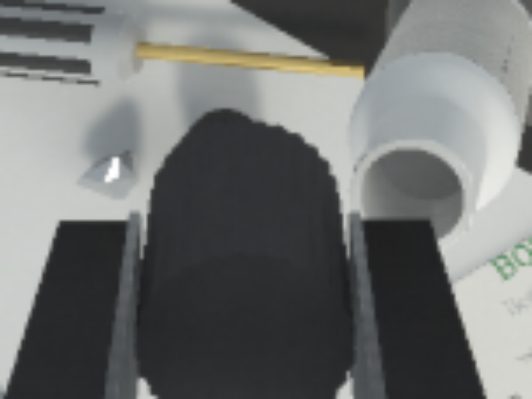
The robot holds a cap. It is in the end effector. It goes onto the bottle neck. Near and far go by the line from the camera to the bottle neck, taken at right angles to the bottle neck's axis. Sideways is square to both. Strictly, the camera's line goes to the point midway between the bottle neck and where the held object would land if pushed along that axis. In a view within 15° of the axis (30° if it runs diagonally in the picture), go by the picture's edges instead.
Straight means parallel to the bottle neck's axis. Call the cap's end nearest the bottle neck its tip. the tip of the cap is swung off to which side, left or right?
left
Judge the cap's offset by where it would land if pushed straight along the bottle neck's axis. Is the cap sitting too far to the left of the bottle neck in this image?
Yes
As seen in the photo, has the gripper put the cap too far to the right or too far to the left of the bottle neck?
It has put it too far to the left.
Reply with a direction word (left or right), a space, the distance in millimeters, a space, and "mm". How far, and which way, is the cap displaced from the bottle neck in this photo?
left 17 mm
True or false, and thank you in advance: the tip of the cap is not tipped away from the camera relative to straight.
True
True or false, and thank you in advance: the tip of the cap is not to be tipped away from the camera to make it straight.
False
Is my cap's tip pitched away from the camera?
No.
